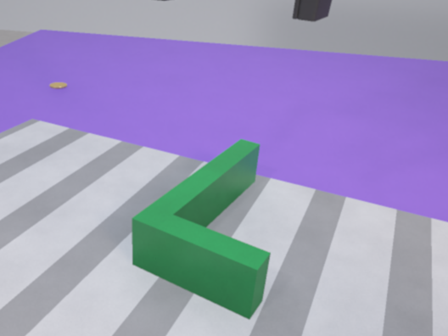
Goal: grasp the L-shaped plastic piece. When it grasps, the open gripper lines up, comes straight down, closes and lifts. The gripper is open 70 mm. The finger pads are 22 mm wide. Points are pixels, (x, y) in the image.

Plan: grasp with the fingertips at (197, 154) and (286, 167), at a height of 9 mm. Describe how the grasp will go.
It slips out as the fingers close.
